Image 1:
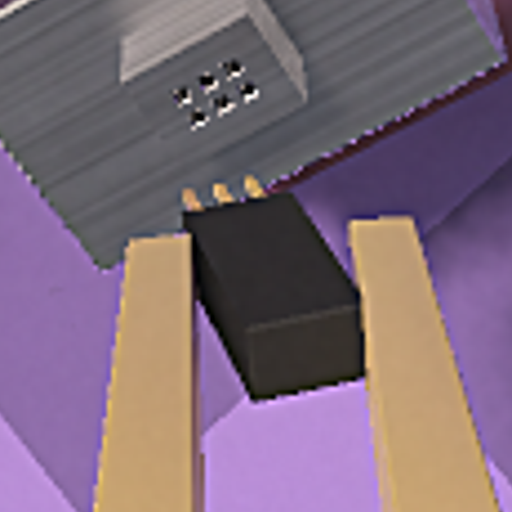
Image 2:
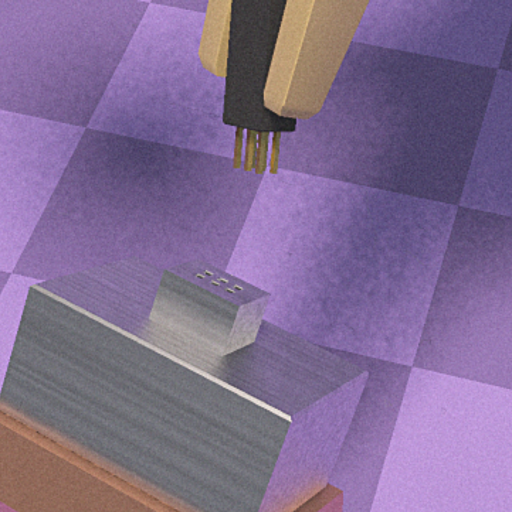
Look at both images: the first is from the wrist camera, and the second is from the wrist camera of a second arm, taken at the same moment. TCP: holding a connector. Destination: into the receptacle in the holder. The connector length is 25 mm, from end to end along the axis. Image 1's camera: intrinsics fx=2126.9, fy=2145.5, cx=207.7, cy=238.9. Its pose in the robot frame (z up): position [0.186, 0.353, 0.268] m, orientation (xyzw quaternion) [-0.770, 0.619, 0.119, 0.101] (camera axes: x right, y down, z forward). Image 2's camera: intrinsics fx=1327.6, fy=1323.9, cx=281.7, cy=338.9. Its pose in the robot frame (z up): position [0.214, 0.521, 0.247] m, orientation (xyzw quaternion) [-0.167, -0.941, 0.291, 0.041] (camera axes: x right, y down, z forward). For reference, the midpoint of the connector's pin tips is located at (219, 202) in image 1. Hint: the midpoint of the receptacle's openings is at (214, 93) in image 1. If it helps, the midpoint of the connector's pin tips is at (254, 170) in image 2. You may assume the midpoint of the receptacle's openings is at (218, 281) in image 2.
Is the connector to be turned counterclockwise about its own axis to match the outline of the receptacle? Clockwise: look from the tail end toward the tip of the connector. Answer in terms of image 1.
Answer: yes

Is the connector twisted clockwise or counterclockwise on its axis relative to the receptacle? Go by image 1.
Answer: clockwise

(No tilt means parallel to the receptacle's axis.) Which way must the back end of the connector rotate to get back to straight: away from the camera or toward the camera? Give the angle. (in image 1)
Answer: Away from the camera, 7°

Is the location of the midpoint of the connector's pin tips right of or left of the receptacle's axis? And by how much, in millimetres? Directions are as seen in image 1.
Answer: 0 mm

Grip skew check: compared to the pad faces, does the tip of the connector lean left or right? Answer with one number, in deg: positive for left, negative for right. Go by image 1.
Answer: 14

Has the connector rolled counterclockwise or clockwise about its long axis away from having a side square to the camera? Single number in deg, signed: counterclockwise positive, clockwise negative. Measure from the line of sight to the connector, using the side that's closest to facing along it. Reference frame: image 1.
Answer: -22

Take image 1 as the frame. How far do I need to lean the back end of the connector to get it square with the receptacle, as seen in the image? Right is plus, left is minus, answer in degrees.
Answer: -13°

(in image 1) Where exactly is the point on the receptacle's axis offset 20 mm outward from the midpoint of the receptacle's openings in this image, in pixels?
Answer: (221, 223)

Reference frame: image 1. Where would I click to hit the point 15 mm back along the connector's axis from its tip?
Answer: (271, 289)

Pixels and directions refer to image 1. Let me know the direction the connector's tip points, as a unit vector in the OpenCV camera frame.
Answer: [-0.24, -0.43, 0.87]

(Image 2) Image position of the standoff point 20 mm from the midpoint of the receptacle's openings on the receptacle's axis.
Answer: (261, 151)

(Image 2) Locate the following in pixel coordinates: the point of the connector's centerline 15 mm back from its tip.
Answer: (264, 60)

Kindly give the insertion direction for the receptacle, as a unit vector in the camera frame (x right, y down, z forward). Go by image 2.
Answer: [-0.31, 0.88, 0.35]

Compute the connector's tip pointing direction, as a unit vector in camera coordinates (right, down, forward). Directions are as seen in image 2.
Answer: [-0.09, 0.96, 0.25]

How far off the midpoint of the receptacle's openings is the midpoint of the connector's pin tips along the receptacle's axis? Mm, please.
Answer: 17 mm

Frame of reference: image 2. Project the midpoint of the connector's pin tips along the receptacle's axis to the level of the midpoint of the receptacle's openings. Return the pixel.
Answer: (218, 281)

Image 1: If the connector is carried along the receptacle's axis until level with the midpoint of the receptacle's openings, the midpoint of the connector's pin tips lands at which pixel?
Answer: (214, 93)
